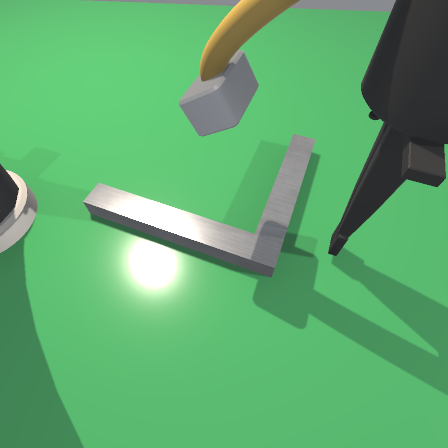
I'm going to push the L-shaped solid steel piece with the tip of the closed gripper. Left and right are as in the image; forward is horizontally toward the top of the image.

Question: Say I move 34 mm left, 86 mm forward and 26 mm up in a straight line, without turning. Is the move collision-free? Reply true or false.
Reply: true
